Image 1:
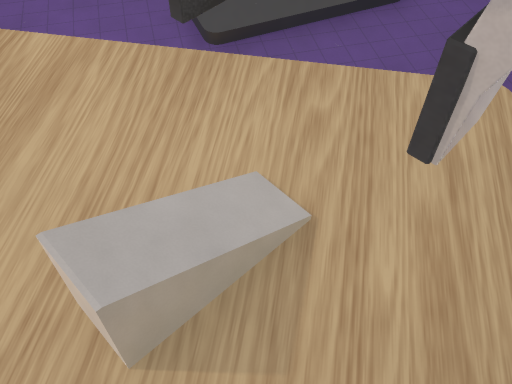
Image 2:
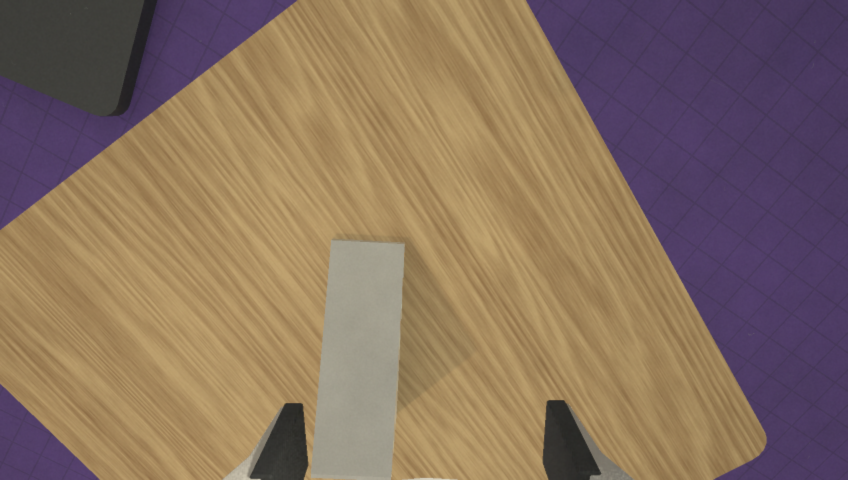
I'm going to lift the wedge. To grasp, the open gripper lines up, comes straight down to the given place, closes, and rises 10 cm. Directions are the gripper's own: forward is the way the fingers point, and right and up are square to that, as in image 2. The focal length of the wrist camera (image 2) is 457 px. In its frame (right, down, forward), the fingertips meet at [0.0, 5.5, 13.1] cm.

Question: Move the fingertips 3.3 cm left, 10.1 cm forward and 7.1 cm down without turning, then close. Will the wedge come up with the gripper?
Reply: Yes

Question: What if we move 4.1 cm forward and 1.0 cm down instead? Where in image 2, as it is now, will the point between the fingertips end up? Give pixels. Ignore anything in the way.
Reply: [424, 381]

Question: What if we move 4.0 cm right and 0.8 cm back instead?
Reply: [574, 450]

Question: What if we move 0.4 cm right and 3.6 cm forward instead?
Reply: [434, 365]
